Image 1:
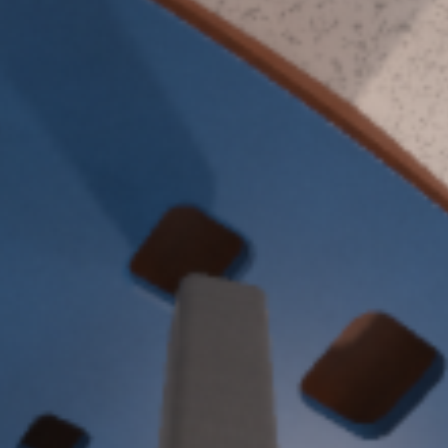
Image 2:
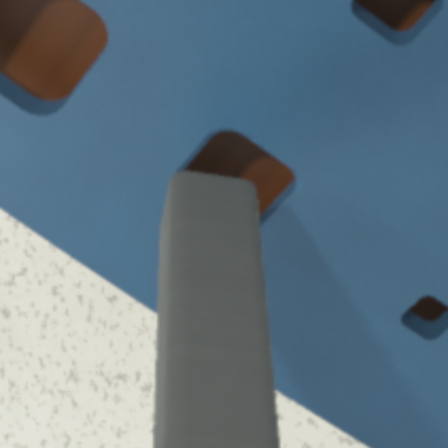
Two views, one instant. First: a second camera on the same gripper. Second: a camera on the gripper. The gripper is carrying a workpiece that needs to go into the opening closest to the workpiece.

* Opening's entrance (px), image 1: [189, 262]
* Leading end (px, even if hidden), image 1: [217, 315]
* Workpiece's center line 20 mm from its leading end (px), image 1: [216, 375]
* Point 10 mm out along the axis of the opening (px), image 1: [198, 286]
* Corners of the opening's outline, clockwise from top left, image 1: [178, 198], [259, 249], [199, 323], [119, 277]
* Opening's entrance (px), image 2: [235, 186]
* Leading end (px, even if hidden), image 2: [207, 209]
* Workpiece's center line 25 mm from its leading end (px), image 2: [210, 301]
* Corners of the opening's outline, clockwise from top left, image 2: [223, 124], [305, 181], [246, 244], [167, 190]
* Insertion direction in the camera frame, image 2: [0.16, -0.40, 0.90]
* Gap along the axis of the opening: 14.0 mm
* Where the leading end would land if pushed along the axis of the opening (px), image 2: [220, 167]
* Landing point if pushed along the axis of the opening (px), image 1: [203, 280]

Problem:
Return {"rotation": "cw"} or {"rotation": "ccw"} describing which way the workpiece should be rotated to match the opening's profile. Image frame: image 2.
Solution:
{"rotation": "cw"}

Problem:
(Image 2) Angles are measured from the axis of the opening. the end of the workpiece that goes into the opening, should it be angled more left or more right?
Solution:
right

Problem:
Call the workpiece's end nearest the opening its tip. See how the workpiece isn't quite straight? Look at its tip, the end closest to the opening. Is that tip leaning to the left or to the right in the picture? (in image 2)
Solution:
Left

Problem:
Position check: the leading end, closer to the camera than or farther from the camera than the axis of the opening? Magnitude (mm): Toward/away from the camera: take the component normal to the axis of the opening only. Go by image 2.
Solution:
3.0 mm closer

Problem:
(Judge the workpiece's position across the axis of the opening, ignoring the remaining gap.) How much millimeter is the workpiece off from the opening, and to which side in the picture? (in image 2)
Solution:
3.5 mm to the left

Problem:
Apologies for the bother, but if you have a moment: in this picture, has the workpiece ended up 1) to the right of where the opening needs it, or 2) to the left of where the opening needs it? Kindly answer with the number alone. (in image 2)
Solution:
2

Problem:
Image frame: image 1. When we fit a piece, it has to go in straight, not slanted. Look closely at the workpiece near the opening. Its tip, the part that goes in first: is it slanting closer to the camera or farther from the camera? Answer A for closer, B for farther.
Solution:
B

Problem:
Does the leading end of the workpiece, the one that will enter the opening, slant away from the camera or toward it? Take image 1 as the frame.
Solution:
away
